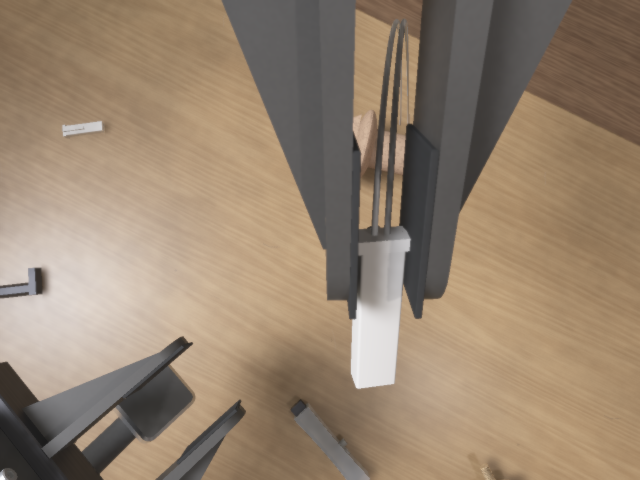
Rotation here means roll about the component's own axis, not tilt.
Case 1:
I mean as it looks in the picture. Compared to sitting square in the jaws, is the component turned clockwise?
no
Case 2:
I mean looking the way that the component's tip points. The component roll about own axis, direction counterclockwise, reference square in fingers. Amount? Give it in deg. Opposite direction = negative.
10
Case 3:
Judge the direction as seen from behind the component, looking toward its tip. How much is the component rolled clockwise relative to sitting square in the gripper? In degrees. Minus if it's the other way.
-10
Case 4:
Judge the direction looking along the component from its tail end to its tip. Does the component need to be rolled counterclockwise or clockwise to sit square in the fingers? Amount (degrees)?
10 deg clockwise
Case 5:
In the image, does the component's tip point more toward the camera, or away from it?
away
